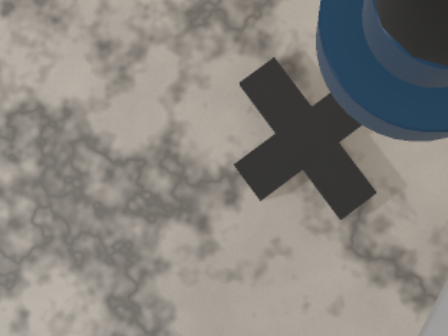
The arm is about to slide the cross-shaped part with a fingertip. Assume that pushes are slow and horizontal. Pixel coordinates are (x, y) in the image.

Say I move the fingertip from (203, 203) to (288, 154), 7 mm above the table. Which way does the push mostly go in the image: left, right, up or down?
right

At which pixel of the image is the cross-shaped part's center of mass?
(307, 138)

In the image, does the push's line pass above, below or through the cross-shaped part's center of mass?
Through it

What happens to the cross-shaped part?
It slides along with almost no turn.
